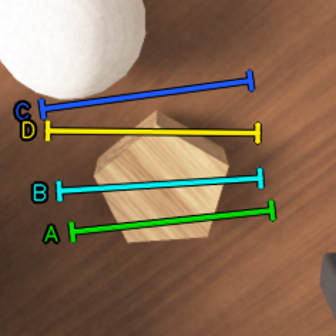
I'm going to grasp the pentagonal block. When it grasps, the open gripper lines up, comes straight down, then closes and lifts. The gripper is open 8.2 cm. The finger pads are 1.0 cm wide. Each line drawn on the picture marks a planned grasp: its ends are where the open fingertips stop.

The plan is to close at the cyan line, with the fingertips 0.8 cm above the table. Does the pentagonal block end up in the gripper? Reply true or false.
true
